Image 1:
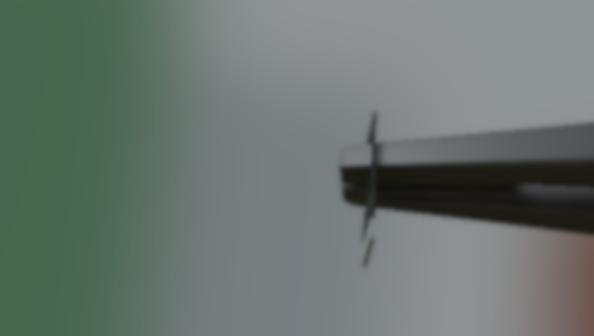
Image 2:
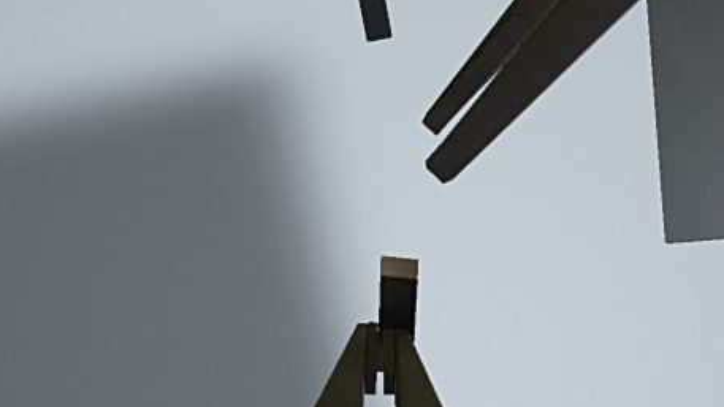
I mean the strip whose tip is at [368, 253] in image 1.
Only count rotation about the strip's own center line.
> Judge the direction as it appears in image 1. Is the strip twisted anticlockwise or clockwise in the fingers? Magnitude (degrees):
clockwise, 12°
